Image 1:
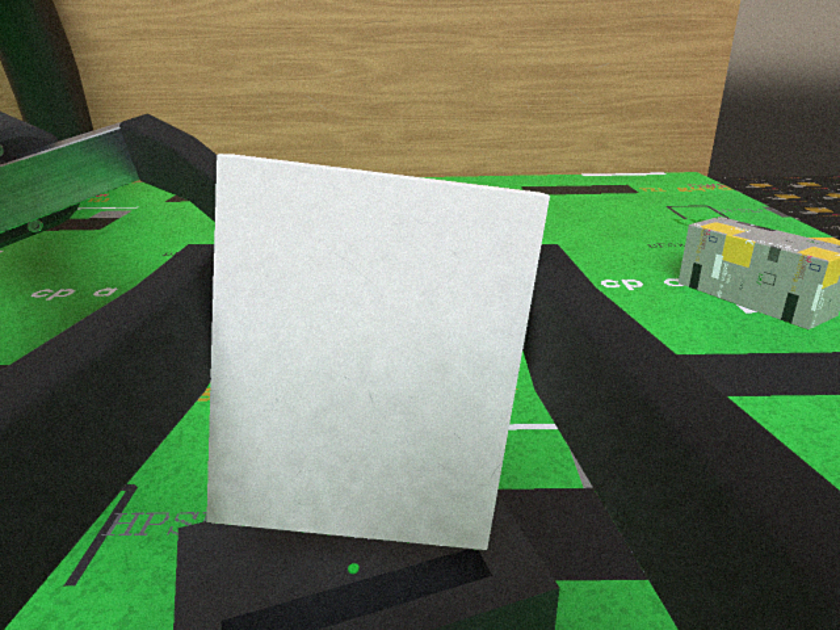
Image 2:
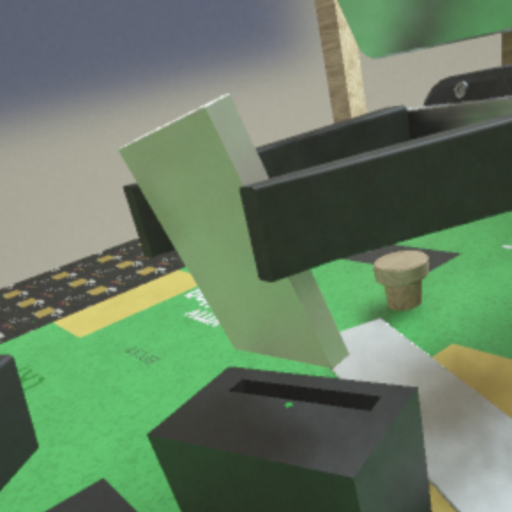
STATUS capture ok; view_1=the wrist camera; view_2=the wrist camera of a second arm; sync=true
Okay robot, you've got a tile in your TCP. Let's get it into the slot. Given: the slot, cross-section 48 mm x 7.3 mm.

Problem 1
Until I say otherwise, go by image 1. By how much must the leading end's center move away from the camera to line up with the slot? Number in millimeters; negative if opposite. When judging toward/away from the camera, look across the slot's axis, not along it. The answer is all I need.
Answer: -2.3
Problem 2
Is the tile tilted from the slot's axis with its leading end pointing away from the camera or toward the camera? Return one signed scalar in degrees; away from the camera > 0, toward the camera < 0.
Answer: -8
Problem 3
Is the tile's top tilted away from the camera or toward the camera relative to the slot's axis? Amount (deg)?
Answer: Away, 8°
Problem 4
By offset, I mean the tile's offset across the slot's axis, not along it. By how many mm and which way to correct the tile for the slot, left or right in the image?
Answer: 0.9 mm right
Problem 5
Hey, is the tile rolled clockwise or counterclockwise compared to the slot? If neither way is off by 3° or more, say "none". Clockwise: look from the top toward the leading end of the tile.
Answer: Clockwise
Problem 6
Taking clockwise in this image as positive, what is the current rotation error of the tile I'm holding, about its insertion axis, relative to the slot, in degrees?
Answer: +19°
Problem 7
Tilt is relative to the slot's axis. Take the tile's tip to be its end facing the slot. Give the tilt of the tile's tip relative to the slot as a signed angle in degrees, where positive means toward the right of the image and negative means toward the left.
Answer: -10°
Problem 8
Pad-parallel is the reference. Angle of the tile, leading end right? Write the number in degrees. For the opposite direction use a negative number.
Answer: -7
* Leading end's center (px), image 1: (350, 526)
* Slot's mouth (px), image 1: (361, 597)
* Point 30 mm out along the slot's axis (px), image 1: (349, 464)
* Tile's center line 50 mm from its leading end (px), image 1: (380, 236)
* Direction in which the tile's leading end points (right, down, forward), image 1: [-0.12, 0.96, 0.26]
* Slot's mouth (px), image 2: (300, 393)
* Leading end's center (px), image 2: (285, 351)
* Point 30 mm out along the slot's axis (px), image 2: (276, 294)
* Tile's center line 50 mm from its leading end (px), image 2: (188, 166)
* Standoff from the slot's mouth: 14.9 mm
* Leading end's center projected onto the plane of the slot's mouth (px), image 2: (297, 398)
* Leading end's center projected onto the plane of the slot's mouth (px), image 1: (355, 587)
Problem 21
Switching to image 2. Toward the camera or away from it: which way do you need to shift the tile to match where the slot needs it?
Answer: Away
